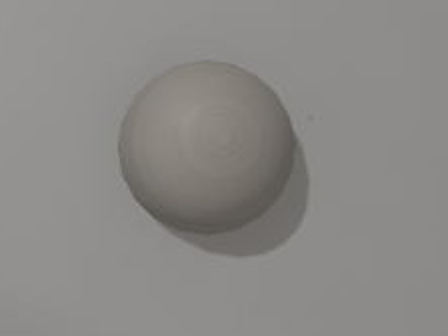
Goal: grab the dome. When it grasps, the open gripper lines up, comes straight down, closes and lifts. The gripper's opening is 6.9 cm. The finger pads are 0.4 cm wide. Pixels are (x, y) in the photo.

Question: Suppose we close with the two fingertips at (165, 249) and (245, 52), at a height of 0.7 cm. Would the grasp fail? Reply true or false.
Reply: false
